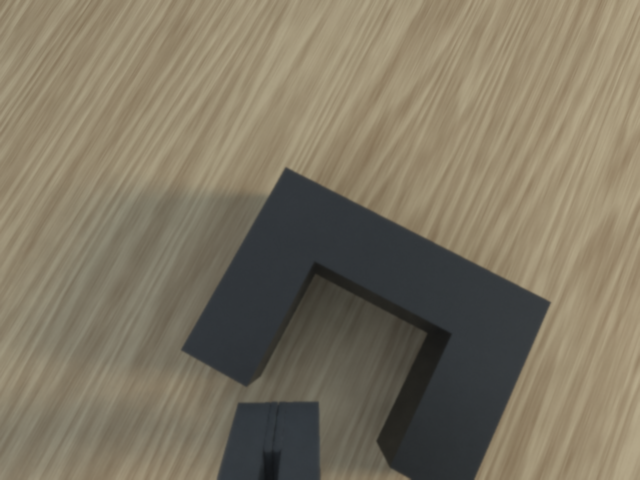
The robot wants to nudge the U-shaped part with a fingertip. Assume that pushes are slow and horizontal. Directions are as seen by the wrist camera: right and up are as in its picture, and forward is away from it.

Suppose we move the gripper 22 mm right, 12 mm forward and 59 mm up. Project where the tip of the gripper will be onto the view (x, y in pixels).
[357, 212]

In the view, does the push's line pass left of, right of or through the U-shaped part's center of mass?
Left of it

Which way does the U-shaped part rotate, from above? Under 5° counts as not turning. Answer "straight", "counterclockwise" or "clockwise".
clockwise

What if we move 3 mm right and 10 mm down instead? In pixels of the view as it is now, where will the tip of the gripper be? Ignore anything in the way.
[292, 467]

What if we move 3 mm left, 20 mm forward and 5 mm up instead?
[275, 386]

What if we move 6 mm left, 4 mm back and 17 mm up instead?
[255, 369]

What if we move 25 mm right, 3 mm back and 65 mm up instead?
[374, 187]
